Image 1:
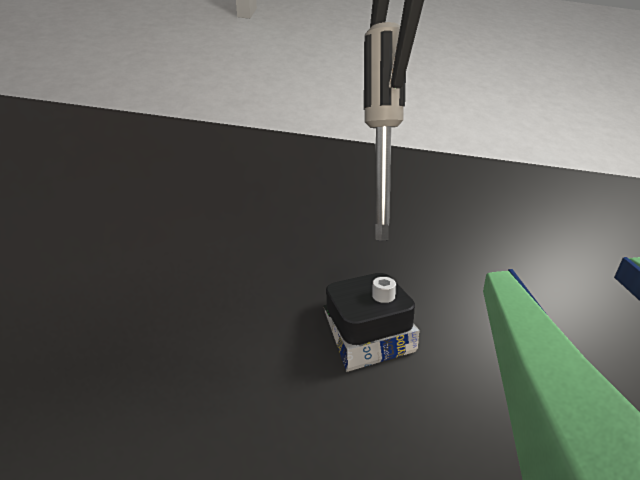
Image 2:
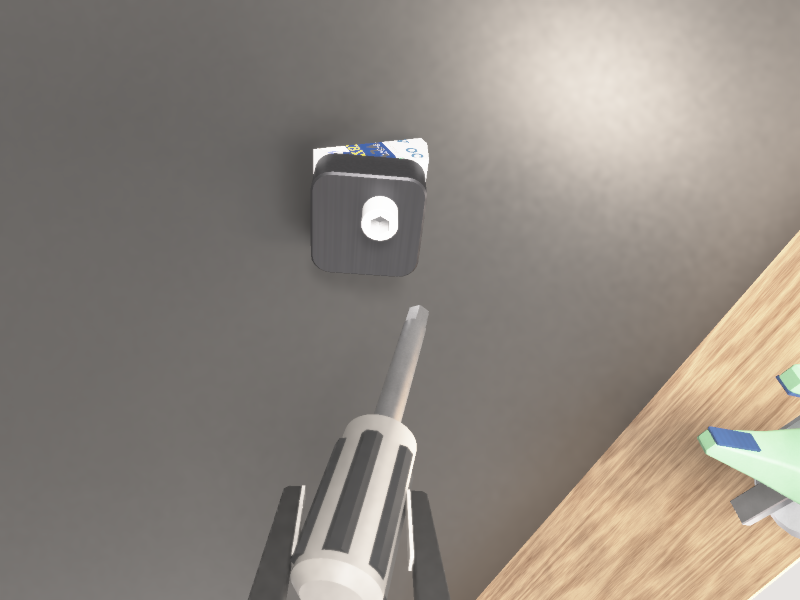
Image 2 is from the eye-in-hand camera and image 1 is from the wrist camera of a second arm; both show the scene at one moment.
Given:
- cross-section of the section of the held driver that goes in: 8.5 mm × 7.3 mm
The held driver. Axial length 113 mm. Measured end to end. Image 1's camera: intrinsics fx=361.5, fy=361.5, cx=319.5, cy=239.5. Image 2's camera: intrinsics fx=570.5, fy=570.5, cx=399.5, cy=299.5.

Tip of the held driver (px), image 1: (382, 239)
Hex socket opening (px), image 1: (384, 282)
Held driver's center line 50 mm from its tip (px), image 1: (383, 152)
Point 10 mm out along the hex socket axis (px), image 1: (384, 270)
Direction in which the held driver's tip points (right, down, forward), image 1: [0.03, 0.97, 0.23]
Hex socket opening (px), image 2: (379, 225)
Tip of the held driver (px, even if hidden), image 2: (418, 313)
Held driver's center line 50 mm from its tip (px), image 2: (392, 402)
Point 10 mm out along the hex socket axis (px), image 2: (379, 238)
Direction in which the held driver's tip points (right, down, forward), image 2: [0.19, -0.53, 0.83]
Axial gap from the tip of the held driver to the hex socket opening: 42.7 mm
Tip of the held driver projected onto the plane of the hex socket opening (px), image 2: (414, 250)
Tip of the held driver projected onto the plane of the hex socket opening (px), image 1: (380, 299)
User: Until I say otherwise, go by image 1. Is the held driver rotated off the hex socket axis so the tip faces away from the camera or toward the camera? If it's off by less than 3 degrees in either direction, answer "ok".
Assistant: Toward
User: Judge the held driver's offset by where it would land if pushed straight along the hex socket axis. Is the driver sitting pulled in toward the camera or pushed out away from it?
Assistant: Pulled in toward the camera, 19.5 mm.
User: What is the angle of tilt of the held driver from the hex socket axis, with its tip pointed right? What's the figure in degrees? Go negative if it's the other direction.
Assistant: +1
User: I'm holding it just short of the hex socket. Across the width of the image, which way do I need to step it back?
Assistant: To the right.
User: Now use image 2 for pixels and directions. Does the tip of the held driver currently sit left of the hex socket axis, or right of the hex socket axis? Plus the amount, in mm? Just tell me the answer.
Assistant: Right, 14.9 mm
